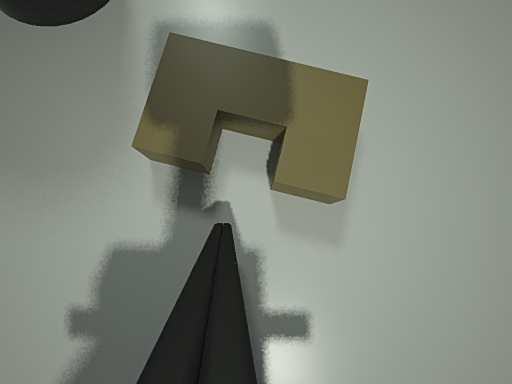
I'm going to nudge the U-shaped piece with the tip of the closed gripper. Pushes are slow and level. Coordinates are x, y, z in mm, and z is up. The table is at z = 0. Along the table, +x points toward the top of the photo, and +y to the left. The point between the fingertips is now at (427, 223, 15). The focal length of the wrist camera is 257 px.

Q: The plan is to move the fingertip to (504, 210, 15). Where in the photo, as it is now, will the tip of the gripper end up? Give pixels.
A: (256, 49)

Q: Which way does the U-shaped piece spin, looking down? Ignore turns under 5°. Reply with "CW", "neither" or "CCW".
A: CW
